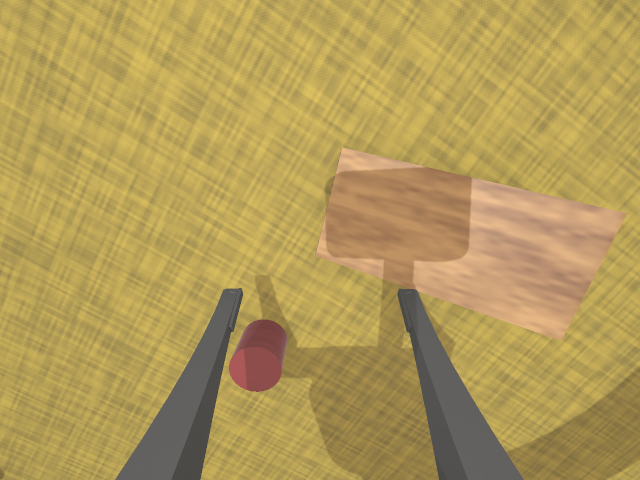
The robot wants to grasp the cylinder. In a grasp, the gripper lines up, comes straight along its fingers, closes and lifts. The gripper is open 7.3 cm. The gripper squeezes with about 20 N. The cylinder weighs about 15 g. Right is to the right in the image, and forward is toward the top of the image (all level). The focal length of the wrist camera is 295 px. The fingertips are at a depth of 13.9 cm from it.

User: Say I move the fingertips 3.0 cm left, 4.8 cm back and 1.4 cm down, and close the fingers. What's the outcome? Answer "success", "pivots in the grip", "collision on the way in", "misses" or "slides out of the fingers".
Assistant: success

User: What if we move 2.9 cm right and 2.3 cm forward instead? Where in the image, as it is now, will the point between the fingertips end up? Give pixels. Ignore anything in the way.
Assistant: (383, 243)

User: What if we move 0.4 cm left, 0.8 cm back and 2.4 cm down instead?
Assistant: (312, 285)

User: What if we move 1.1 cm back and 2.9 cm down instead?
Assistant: (320, 287)
